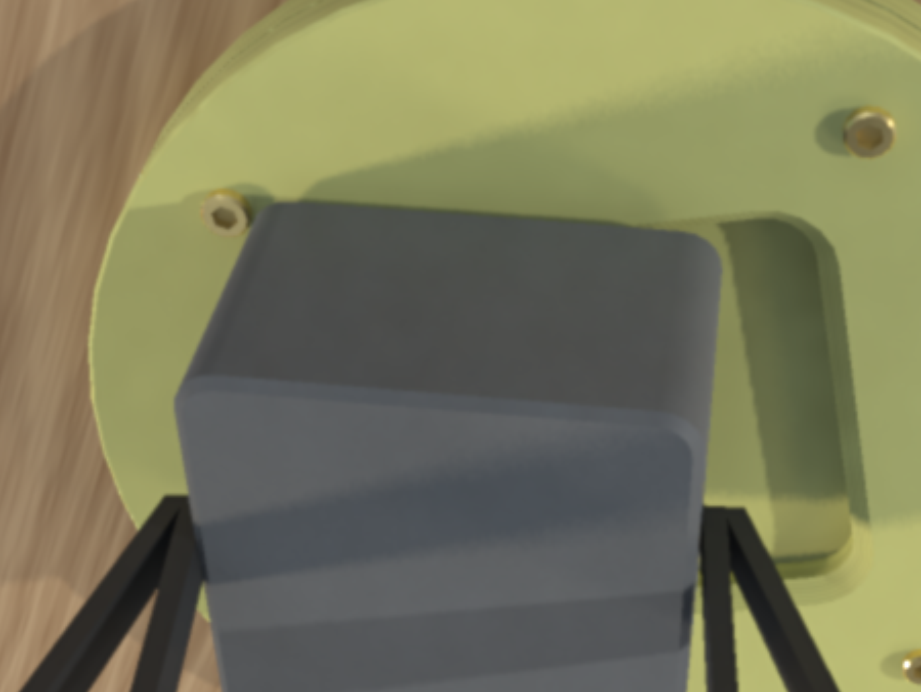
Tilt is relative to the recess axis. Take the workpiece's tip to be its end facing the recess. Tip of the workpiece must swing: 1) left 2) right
1
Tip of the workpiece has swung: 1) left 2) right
2
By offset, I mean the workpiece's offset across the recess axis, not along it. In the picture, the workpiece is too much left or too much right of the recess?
Too much left
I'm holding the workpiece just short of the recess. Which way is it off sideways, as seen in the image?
Left.
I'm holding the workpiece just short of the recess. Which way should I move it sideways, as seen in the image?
Right.
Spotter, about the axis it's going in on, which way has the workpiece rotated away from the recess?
Clockwise
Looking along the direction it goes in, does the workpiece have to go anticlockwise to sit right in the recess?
Yes
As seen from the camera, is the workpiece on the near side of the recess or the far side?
near
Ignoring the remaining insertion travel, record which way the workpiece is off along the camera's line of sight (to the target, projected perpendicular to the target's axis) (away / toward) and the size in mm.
Toward, 4.4 mm
